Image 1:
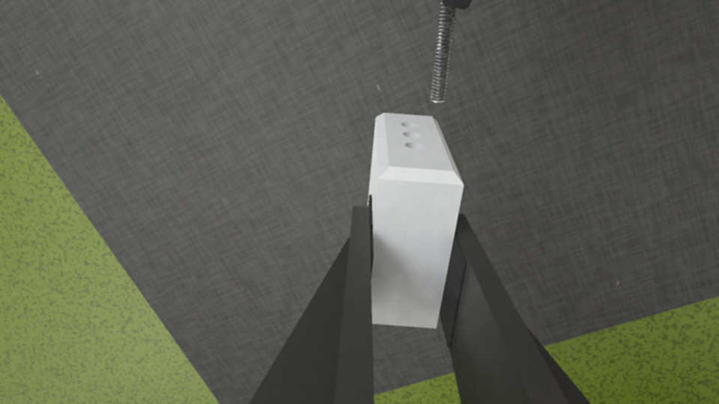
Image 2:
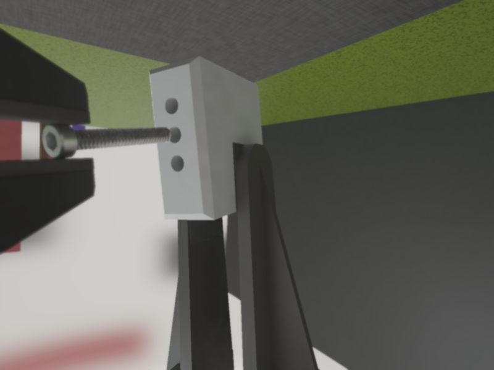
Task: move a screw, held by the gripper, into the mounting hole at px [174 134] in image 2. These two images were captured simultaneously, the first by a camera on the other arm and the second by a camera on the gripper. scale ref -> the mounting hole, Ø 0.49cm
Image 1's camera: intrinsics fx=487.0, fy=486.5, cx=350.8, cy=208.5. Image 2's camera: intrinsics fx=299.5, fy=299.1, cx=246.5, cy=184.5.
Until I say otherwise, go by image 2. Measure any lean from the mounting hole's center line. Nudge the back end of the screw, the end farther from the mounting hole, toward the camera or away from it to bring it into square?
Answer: Toward the camera

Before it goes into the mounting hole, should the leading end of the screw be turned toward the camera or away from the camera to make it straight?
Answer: away

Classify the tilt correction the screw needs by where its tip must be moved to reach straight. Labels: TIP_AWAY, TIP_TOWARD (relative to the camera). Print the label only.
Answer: TIP_AWAY

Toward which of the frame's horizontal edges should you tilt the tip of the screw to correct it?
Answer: Toward the bottom edge

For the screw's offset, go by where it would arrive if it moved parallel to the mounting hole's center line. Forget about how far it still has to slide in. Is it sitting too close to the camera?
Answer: Yes
